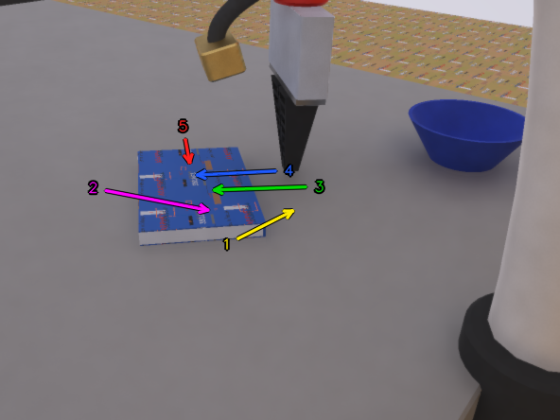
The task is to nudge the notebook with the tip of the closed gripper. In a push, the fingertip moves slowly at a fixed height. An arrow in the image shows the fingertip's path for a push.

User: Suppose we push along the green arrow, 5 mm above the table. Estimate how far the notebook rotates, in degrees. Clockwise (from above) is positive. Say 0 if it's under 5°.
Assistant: 0
